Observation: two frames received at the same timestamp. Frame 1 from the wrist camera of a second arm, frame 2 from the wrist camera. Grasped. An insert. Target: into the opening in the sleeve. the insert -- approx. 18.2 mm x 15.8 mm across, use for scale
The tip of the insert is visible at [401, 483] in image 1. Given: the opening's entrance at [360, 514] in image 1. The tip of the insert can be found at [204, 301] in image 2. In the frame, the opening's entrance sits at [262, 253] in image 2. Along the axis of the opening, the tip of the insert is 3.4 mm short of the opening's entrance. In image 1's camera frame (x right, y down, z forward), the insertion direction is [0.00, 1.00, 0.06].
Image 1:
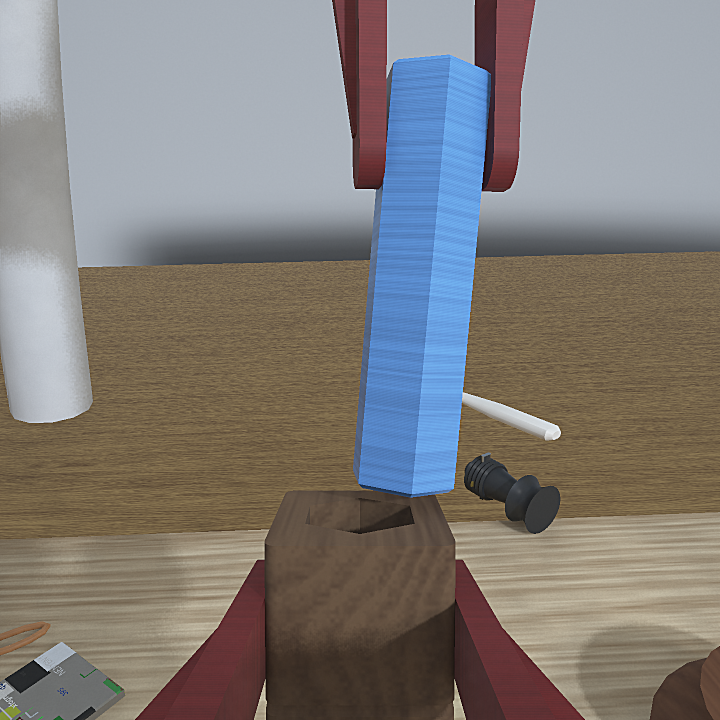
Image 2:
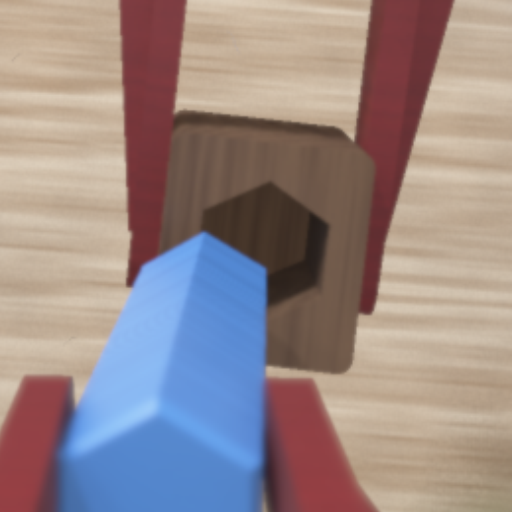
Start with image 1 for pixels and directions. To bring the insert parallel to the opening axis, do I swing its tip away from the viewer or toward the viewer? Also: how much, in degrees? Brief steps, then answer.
Tip at [401, 483]
50 mm back along its center line: [427, 185]
If it were straight, that would be at [402, 184]
The difference has a component of 0.4 px toward the viewer
At about 1.36 px/mm, that's 0.4 / 1.36 = 0.3 mm
Its back end leans asin(0.3 / 50) = 0° that way
So: 0 deg
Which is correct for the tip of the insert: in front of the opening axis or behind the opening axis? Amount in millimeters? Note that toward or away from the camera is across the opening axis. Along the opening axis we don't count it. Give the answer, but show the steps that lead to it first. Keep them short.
Image 1: tip at [401, 483], opening at [360, 514]
Image 2: tip at [204, 301], opening at [262, 253]
Let g be the gap along the axis, d the offset away from image 1's camera, and s the offset to the right in image 1
s ≈ 6.8 mm
In image 1 it looks 5.0 mm out along the axis: 0.96 g + 0.29 d - 0.01 s = 5.0
In image 2 it looks 3.6 mm out along the axis: 0.23 g + 0.87 d - 0.43 s = 3.6
Solving: g = 3.3 mm, d = 6.6 mm
So: Behind, 6.6 mm
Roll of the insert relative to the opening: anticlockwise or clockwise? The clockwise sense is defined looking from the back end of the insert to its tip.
Anticlockwise
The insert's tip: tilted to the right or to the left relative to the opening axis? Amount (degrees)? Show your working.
Tip at [401, 483]
50 mm back along its center line: [427, 185]
If it were straight, that would be at [402, 184]
The difference has a component of 25.0 px to the right
At about 6.08 px/mm, that's 25.0 / 6.08 = 4.1 mm
Its back end leans asin(4.1 / 50) = 5° that way, so its tip points to the left
So: Left, 5 deg
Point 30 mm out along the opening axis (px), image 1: [360, 326]
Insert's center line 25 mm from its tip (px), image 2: [192, 357]
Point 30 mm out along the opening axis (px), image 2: [282, 317]
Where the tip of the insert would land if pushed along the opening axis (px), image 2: [204, 294]
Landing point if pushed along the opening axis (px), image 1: [401, 503]
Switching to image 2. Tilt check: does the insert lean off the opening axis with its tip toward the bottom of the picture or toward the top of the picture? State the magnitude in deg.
Down, 1 deg
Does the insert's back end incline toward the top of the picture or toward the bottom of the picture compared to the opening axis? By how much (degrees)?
Up, 1 deg
